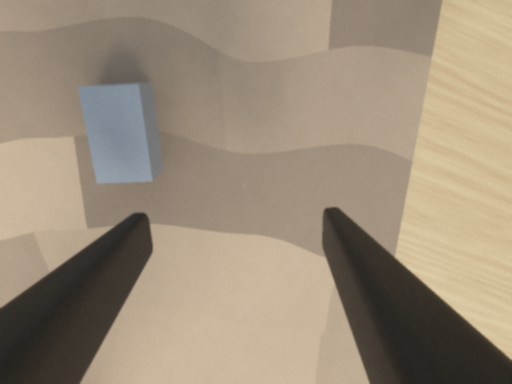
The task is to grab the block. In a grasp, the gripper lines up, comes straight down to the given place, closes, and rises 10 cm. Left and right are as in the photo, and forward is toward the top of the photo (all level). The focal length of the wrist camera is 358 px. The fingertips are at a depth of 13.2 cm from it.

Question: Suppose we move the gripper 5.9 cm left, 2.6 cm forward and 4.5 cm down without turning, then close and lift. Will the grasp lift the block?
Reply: Yes

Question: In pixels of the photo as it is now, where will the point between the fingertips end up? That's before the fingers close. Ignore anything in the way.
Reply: (112, 136)

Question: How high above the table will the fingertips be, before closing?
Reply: 1.5 cm

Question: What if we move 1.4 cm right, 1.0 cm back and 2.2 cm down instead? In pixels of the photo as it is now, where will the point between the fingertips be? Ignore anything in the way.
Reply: (273, 230)

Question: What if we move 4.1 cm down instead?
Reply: (241, 192)

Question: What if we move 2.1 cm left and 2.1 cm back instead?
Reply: (183, 278)

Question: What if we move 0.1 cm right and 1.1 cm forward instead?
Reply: (239, 202)

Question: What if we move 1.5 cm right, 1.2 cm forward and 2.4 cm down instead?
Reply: (274, 179)

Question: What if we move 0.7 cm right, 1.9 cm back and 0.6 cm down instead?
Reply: (255, 266)

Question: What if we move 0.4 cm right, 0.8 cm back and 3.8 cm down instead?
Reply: (250, 211)
